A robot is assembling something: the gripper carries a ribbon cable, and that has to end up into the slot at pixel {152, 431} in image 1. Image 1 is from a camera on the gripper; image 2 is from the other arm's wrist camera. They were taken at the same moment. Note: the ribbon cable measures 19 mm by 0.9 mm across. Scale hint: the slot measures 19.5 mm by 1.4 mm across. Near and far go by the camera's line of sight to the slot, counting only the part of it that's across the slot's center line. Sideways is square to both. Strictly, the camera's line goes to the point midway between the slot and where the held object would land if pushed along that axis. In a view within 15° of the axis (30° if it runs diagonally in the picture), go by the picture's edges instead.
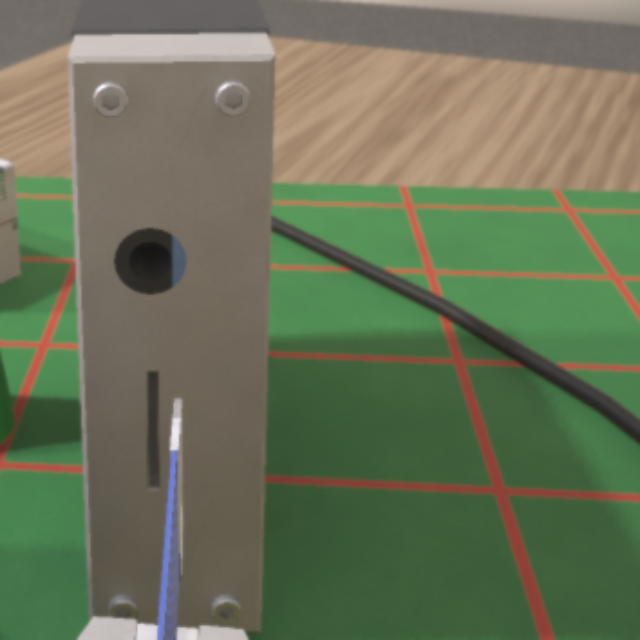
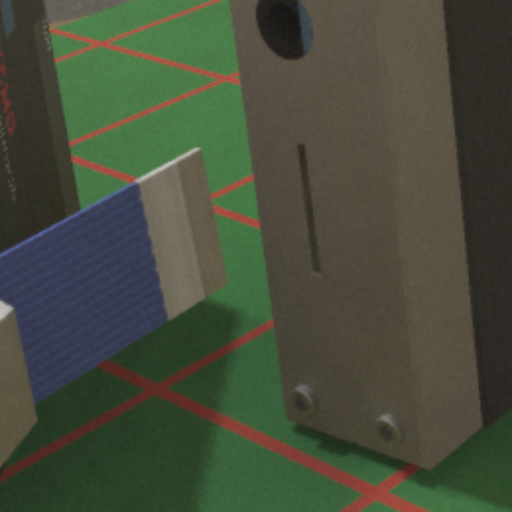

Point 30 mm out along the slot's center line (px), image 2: (146, 306)
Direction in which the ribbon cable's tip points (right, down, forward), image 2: [0.61, -0.35, 0.71]
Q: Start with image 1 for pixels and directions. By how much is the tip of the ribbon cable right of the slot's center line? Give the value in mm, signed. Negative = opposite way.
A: 3.5
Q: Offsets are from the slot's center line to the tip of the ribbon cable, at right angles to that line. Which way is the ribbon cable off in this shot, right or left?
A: It's off to the right.
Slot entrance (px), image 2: (307, 210)
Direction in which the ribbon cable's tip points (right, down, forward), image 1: [0.07, -0.37, 0.93]
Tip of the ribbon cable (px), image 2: (212, 216)
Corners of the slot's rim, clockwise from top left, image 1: (147, 372), (156, 372), (158, 488), (148, 488)
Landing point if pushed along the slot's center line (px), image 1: (176, 378)
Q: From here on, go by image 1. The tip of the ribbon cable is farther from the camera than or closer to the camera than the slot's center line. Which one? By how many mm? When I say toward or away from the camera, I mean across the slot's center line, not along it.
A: Closer, 8.8 mm
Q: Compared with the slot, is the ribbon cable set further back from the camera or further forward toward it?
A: Further forward
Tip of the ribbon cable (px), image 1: (179, 462)
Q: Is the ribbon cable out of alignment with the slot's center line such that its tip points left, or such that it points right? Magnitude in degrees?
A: Right, 3 degrees
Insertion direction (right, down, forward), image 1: [0.01, -0.32, 0.95]
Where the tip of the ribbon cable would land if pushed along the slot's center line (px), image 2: (320, 155)
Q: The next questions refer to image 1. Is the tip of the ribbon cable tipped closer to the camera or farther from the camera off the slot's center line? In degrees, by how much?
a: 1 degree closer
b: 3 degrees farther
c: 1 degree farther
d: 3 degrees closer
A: d
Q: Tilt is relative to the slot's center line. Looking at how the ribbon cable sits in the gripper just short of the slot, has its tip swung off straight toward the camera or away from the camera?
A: Its tip has swung 3° toward the camera.
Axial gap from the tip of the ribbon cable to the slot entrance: 20.4 mm
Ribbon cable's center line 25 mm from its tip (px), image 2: (51, 310)
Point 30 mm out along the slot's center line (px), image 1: (151, 573)
